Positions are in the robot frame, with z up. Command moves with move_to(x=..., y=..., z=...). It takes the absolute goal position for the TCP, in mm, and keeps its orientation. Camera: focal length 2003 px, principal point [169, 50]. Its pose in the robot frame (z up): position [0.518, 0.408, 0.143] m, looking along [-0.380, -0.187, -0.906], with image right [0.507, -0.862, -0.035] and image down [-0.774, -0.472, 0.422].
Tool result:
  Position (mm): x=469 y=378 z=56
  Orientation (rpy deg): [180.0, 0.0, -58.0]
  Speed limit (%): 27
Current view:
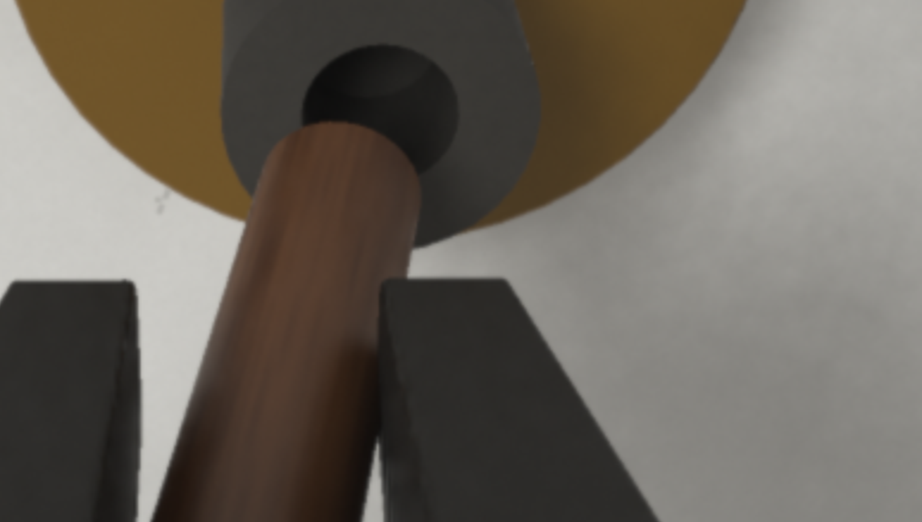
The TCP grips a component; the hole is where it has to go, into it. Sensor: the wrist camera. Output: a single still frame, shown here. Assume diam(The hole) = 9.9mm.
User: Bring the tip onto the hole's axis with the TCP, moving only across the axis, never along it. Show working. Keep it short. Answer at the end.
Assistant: Now at x=469 y=378 z=56
Move by x=3 y=-2 z=0
x: 469 + 3 = 472
y: 378 - 2 = 376
z: 56 + 0 = 56
Answer: move_to(x=472, y=376, z=56)
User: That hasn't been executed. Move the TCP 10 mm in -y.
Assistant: move_to(x=469, y=368, z=56)
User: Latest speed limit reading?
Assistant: 27%
